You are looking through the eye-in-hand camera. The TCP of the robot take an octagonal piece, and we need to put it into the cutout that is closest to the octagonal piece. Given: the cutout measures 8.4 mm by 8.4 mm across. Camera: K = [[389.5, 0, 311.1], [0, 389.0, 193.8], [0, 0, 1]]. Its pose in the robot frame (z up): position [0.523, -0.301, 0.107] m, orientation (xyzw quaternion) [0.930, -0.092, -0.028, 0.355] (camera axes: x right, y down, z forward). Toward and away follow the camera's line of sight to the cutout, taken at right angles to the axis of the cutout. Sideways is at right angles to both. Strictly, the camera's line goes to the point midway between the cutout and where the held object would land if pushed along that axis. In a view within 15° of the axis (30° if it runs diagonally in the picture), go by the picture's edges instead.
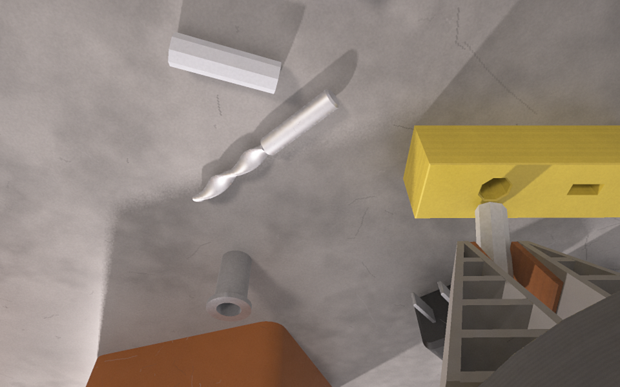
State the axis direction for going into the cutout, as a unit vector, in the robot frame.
[0.00, 0.00, -1.00]
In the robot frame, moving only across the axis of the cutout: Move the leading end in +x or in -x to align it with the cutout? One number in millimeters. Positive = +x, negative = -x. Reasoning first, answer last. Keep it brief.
Move right ≈ 3.8 mm, along [0.91, 0.41, 0.00]
Move away from the camera ≈ -4.7 mm, along [0.41, -0.91, 0.00]
x: 3.8 × 0.91 + -4.7 × 0.41 = 1.5 mm
Answer: 1.5
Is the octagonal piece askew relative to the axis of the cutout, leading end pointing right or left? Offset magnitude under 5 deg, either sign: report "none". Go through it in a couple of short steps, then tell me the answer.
Leading end at (490, 210)
10 mm back along its center line: (492, 238)
If it were straight, that would be at (503, 234)
The difference has a component of 11.5 px left
At about 3.74 px/mm, that's 11.5 / 3.74 = 3.1 mm
Its back end leans asin(3.1 / 10) = 18° that way, so its leading end points right
Answer: Right
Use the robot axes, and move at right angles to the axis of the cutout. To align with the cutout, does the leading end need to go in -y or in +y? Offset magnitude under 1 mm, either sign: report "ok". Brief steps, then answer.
Move right ≈ 3.8 mm, along [0.91, 0.41, 0.00]
Move away from the camera ≈ -4.7 mm, along [0.41, -0.91, 0.00]
y: 3.8 × 0.41 + -4.7 × -0.91 = 5.8 mm
Answer: +y
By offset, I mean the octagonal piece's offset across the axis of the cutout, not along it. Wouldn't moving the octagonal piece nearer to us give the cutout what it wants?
Yes
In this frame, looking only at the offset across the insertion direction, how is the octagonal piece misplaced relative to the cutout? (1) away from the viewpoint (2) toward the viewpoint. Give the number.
1
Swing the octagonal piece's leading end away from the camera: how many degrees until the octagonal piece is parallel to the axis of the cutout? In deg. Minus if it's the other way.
5
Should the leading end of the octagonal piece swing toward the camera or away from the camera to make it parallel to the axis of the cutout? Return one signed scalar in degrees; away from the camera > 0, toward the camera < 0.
5
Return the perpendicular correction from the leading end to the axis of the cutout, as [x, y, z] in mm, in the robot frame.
[1.5, 5.8, 0.0]
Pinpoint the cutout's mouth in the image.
(495, 189)
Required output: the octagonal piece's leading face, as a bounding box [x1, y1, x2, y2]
[475, 202, 506, 217]
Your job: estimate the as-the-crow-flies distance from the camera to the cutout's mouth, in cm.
12.8 cm
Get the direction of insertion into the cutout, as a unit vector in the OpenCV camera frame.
[-0.01, -0.67, 0.75]
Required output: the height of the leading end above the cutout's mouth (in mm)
2.4
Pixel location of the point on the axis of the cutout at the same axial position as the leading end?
(498, 195)
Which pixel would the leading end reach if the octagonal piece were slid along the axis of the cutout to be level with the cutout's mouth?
(487, 204)
